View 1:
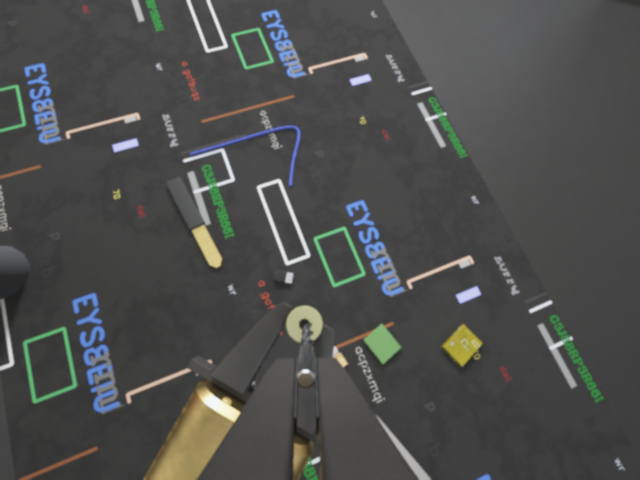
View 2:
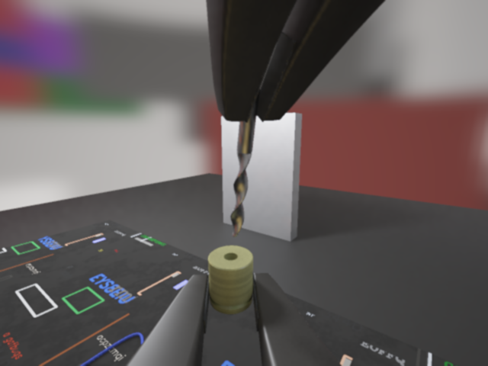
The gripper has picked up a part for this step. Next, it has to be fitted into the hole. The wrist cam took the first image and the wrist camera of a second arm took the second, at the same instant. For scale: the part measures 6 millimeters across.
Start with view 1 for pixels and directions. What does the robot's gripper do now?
Tilt the part's back end 11.9 degrees up in the image, pivoting on its leading end. Move the part 2 mm left and 1 mm up in the image. Then guide it straight in.
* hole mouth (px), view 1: (304, 324)
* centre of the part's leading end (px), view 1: (307, 327)
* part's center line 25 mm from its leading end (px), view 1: (307, 341)
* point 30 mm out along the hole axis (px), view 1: (304, 326)
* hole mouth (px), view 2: (230, 256)
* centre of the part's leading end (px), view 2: (235, 233)
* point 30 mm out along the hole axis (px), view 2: (230, 192)
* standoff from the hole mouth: 12 mm
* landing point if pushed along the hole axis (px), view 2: (235, 256)
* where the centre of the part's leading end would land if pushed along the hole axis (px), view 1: (307, 326)
